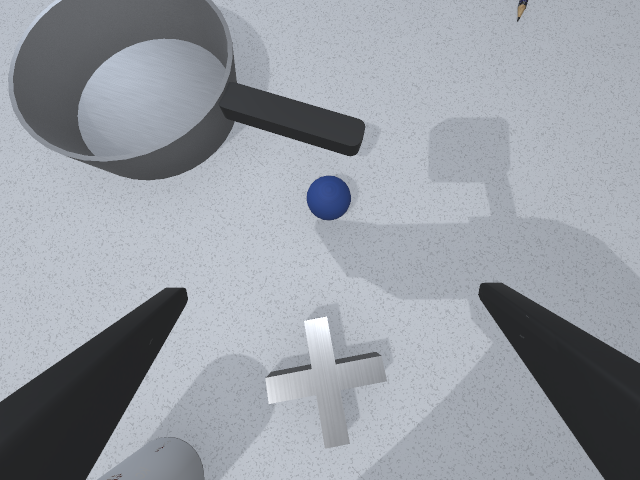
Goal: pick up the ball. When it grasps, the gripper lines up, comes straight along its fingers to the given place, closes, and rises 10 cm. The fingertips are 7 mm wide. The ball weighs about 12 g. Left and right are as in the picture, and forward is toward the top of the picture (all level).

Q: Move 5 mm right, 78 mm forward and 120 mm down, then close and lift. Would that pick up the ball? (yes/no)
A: yes

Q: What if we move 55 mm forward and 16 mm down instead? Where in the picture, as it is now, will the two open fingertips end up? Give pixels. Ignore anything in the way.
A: (215, 170) and (446, 165)

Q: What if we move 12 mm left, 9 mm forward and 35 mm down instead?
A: (195, 280) and (414, 277)

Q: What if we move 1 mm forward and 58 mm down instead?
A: (234, 299) and (426, 296)

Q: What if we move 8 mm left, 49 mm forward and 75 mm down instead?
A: (234, 222) and (398, 219)

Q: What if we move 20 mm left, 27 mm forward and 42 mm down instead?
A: (189, 245) and (391, 242)

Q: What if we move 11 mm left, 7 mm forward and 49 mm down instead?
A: (209, 286) and (409, 283)

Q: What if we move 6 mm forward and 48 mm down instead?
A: (229, 289) and (431, 285)

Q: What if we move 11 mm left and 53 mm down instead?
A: (209, 300) and (407, 297)
